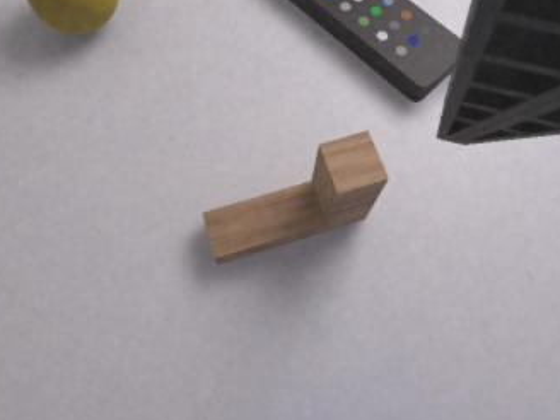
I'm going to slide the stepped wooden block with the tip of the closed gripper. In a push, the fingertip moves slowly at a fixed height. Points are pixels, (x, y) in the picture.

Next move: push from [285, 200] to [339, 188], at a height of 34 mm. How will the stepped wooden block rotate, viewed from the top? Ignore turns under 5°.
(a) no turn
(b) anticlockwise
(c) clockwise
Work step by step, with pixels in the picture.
In the picture, it goes mostly right.
The center of mass is at [311, 200]. Projected to the push's height, it's at [313, 193].
The push's line passes through the center of mass.
Pushing right, through the center of mass, slides it with almost no turn.
Answer: a
